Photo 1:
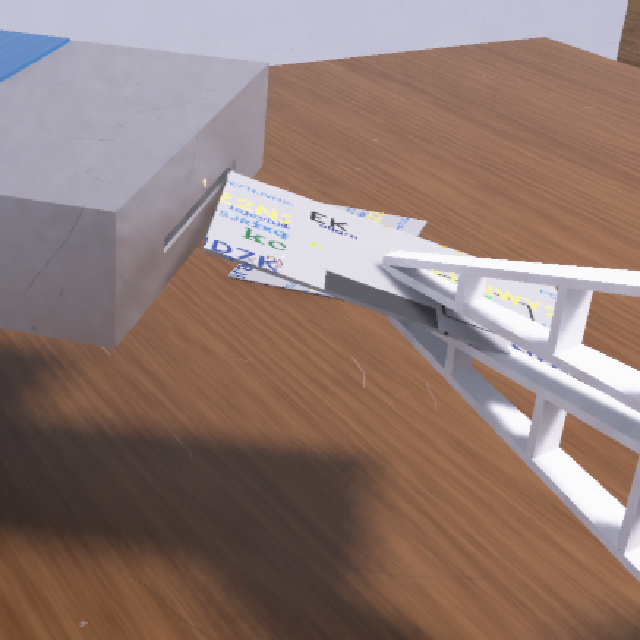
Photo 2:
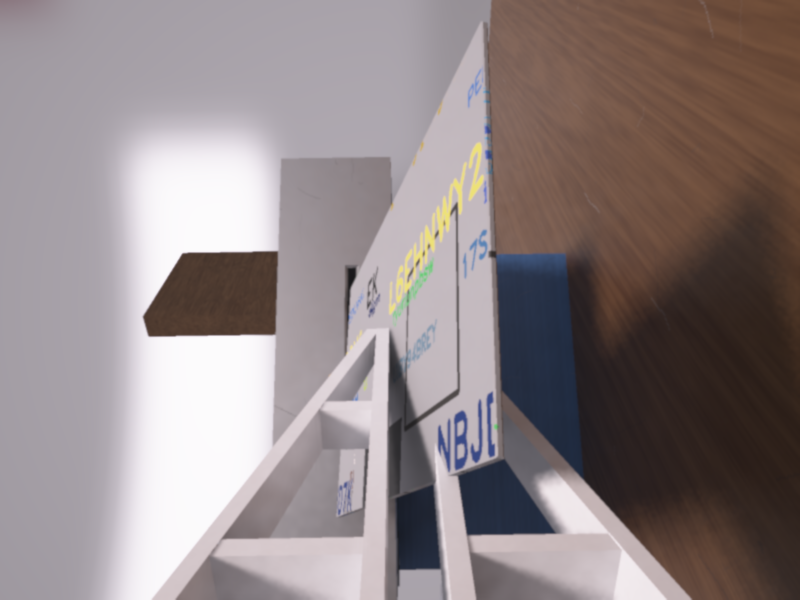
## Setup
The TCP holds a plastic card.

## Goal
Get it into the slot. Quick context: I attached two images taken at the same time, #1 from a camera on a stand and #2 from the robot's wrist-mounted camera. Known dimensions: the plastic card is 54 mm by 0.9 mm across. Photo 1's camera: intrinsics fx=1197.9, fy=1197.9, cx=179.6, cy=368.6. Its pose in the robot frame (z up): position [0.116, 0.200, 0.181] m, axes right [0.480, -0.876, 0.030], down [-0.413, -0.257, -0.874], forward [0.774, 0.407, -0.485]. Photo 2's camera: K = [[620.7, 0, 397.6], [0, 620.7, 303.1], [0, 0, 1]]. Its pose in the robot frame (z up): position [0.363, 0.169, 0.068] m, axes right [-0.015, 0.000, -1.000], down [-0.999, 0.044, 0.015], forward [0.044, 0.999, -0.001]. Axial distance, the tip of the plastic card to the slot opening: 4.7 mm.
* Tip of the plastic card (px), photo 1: [216, 207]
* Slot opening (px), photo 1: [203, 201]
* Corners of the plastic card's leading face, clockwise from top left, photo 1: [229, 172], [228, 175], [202, 248], [203, 244]
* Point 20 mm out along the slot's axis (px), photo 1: [286, 213]
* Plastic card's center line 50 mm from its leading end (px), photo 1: [422, 279]
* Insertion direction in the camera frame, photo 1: [-0.95, -0.18, 0.26]
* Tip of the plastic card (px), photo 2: [345, 394]
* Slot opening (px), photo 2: [351, 377]
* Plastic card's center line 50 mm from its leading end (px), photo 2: [403, 320]
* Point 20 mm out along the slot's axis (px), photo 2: [344, 366]
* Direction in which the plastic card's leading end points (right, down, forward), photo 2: [-0.26, 0.37, 0.89]
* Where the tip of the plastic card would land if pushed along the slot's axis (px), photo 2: [347, 396]
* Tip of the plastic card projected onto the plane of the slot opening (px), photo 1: [197, 204]
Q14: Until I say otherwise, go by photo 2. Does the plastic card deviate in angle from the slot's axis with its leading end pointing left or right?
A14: Left
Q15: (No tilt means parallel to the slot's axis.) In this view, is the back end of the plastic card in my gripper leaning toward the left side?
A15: No
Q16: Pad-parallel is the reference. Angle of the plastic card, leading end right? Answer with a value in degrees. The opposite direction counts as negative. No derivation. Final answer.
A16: -15
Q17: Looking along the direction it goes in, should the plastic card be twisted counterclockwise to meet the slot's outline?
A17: Yes.
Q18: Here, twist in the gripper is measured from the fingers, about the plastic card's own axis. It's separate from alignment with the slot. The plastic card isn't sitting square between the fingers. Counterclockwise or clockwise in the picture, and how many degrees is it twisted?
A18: Clockwise, 2°
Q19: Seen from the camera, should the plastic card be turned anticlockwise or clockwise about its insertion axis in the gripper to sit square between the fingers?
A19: Anticlockwise
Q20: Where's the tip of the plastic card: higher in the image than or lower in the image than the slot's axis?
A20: Lower
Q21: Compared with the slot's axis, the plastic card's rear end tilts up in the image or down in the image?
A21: Up
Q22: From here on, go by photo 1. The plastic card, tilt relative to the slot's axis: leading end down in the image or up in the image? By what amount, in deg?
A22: Up, 11°
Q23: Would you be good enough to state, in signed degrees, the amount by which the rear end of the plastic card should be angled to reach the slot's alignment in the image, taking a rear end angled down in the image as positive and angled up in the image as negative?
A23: -11°
